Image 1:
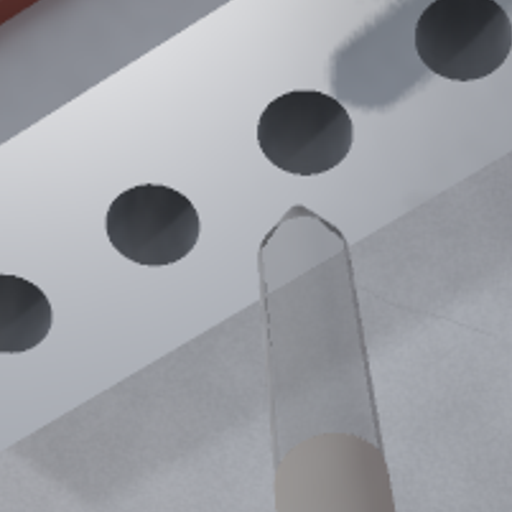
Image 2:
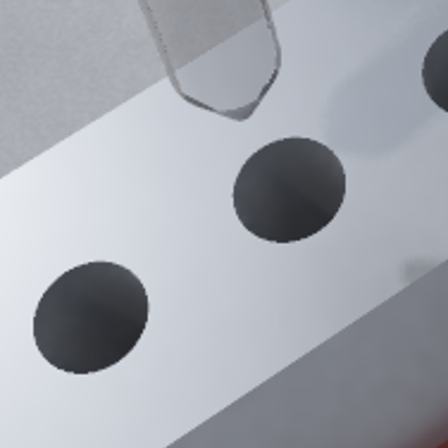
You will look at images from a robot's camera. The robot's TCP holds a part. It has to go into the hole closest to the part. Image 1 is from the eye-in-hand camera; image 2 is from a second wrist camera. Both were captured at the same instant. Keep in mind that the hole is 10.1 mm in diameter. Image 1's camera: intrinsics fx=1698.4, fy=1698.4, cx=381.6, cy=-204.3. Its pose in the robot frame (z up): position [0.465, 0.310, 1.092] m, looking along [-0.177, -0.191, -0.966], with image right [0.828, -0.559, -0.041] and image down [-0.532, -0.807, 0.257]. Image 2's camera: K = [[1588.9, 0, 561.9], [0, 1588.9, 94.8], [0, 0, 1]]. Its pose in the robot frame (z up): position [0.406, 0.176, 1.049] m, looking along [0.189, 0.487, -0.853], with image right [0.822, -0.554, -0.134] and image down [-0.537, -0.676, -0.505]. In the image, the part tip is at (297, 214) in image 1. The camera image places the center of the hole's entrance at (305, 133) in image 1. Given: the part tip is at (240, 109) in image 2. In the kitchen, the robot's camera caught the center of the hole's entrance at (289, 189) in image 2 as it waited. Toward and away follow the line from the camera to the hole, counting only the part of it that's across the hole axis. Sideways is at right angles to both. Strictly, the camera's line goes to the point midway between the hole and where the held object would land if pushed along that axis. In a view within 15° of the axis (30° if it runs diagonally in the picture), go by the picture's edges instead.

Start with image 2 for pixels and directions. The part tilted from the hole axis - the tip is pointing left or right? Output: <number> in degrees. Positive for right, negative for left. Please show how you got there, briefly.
Tip at (240, 109)
10 mm back along its center line: (219, 44)
If it were straight, that would be at (203, 48)
The difference has a component of 15.3 px right
At about 13.79 px/mm, that's 15.3 / 13.79 = 1.1 mm
Its back end leans asin(1.1 / 10) = 6° that way, so its tip points left
Answer: -6

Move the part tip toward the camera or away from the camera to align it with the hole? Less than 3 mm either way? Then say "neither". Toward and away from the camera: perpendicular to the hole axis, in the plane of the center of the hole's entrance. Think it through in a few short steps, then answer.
Image 2: tip at (240, 109), hole at (289, 189)
Image 1: tip at (297, 214), hole at (305, 133)
Let g be the gap along the axis, d the offset away from image 2's camera, and s the offset to the right in image 2
s ≈ 0.0 mm
In image 2 it looks 7.4 mm out along the axis: 0.47 g + 0.88 d = 7.4
In image 1 it looks 7.7 mm out along the axis: 0.5 g - 0.69 d - 0.53 s = 7.7
Solving: g = 15.5 mm, d = 0.1 mm
Answer: neither
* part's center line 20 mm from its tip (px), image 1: (313, 337)
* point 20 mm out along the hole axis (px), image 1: (296, 240)
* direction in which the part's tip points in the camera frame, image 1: [-0.11, -0.29, 0.95]
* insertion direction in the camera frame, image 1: [0.00, -0.32, 0.95]
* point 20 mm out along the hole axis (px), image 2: (225, 84)
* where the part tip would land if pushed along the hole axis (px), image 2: (289, 188)
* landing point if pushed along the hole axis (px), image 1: (305, 132)
